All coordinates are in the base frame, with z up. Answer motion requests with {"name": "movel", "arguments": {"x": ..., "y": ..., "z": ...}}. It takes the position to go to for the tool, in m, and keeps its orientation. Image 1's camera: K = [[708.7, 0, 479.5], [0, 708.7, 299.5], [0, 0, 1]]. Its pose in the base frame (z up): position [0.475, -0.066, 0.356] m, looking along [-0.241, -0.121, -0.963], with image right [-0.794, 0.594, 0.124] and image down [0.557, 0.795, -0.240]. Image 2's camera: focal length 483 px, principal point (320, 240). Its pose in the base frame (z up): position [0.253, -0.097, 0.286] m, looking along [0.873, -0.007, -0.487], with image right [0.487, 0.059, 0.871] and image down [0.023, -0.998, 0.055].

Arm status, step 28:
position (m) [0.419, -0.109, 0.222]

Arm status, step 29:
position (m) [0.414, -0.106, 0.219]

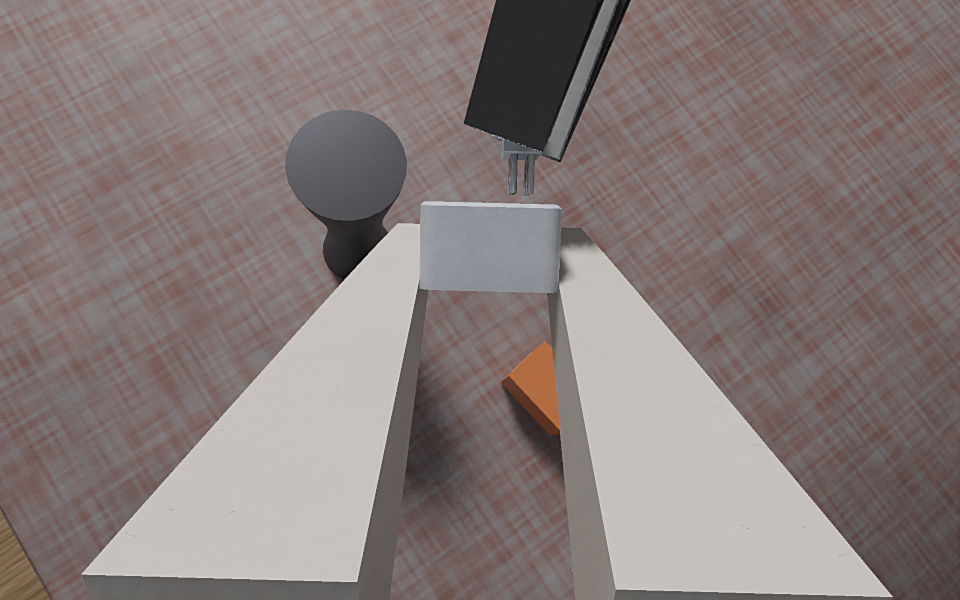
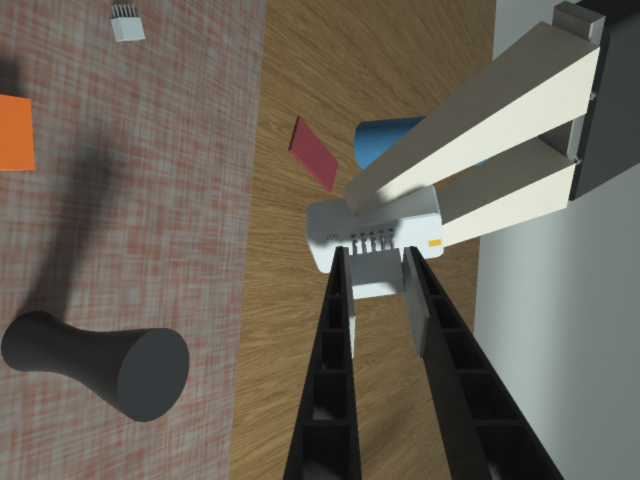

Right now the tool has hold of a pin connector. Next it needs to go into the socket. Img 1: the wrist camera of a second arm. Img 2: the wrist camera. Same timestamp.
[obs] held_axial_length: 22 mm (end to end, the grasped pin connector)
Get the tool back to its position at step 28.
{"name": "movel", "arguments": {"x": 0.419, "y": -0.109, "z": 0.222}}
